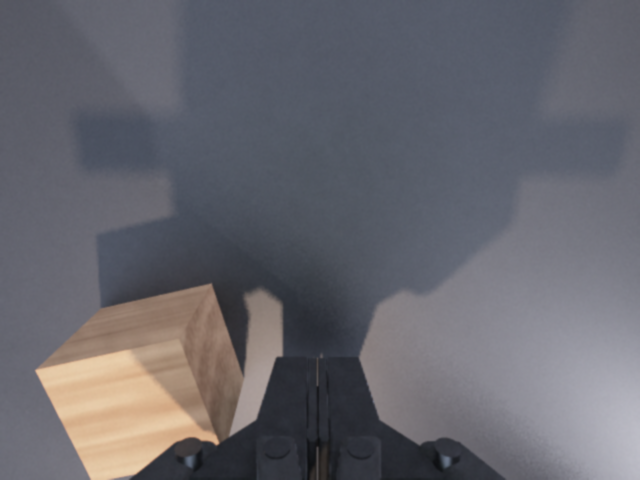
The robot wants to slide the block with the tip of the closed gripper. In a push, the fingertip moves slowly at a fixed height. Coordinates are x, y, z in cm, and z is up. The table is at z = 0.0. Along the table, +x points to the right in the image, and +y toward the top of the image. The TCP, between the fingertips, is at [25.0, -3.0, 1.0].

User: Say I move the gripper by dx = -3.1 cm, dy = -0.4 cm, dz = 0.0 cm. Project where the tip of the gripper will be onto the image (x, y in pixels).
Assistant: [193, 396]

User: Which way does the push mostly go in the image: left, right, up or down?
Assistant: left

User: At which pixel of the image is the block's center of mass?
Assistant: [156, 375]

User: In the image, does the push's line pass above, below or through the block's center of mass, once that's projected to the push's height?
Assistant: Below it

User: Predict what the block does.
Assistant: It slides, and turns clockwise by about 35° (seen from above).
